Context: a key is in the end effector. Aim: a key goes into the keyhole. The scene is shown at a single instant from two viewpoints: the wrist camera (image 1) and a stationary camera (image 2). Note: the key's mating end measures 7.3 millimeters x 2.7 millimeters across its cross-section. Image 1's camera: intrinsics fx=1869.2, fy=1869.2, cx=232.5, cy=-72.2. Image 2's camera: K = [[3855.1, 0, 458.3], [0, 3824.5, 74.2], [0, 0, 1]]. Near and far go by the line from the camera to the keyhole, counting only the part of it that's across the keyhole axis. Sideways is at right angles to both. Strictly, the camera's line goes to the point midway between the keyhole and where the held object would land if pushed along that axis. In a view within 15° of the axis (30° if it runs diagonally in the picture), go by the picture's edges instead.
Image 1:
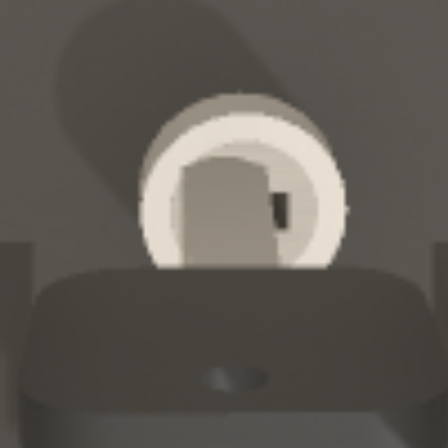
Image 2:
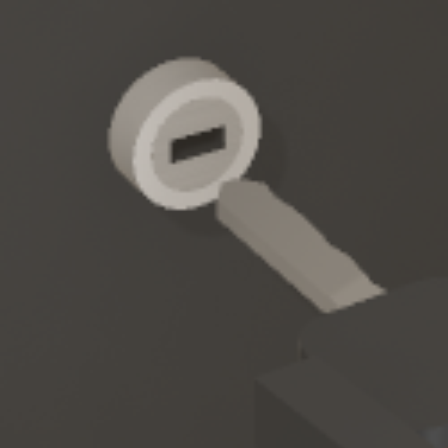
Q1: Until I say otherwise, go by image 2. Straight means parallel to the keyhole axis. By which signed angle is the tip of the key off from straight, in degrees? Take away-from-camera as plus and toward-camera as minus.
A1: -5°

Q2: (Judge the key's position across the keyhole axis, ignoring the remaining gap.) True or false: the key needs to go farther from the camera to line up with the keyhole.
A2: False

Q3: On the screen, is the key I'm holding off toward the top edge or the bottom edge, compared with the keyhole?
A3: bottom

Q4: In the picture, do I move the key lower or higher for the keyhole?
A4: Move it higher in the picture.

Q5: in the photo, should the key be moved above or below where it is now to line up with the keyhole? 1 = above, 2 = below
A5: 1
